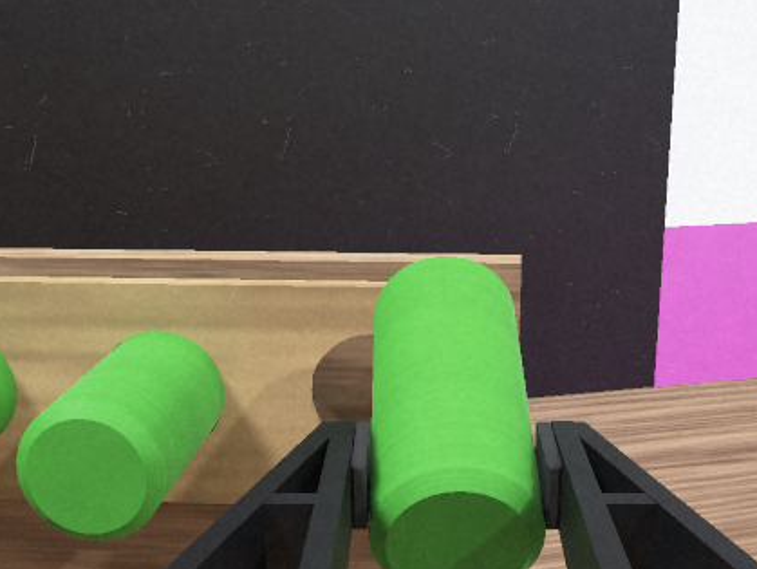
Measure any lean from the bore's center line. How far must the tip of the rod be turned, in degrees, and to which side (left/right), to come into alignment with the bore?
9 degrees, right
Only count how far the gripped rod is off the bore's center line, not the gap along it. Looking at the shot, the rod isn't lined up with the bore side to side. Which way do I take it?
Left
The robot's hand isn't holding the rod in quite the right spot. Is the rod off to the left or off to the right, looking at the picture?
It's off to the right.
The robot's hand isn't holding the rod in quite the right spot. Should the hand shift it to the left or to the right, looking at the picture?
It should shift it to the left.
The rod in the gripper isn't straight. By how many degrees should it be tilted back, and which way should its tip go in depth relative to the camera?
17°, tip away from the camera
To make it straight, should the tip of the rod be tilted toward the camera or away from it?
The tip should be tilted 17° away from the camera.
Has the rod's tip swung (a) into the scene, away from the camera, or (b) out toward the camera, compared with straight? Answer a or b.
b
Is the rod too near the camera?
Yes
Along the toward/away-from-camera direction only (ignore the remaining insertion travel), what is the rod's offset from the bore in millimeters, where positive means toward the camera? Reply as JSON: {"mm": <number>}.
{"mm": 20.1}
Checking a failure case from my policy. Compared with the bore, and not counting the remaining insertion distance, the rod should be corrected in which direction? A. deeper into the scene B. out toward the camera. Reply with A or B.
A
